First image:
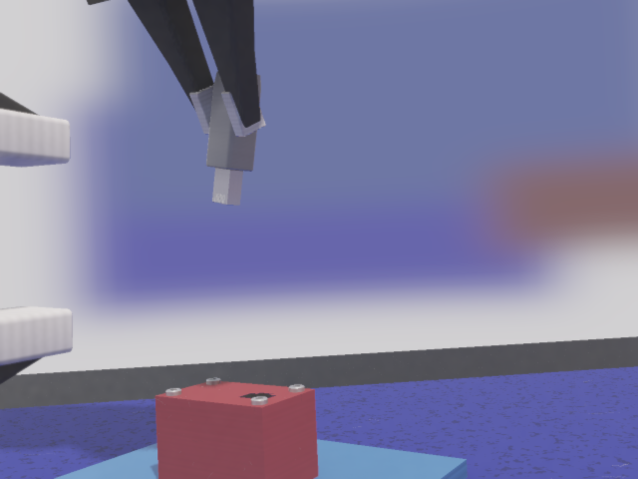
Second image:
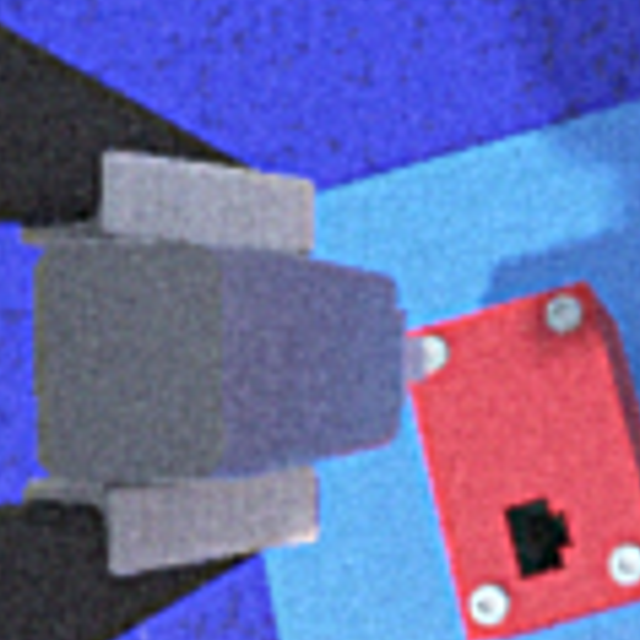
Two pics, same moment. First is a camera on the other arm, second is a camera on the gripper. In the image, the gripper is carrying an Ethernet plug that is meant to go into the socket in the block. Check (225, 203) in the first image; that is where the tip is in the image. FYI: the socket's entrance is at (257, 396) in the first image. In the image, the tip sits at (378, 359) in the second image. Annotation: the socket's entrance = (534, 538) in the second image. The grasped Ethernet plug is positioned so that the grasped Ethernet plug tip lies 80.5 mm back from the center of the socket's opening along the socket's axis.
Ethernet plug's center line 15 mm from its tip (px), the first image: (229, 168)
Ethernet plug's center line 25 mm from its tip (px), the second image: (294, 360)
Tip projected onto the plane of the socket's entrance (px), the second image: (534, 445)
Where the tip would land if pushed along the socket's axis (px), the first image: (233, 391)
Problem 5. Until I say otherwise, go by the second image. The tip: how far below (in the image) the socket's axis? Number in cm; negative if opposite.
-1.6
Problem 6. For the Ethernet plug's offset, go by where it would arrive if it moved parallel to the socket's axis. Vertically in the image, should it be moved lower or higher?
Lower
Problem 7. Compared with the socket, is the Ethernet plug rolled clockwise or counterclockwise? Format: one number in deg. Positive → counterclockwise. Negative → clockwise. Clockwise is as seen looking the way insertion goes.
-16
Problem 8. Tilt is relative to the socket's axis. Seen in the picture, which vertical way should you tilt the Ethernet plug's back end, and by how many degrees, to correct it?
Up, 11°
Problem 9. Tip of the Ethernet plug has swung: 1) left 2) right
1
